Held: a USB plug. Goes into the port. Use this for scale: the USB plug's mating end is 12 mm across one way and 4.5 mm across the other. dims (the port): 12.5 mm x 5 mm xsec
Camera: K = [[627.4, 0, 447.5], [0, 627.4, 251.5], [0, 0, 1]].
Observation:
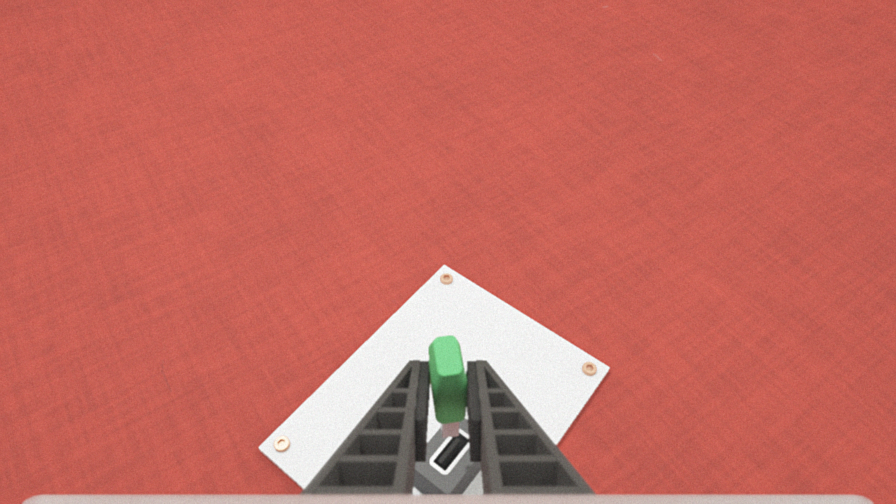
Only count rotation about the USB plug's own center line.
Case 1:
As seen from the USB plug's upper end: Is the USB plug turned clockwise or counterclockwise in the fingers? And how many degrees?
Counterclockwise, 9°
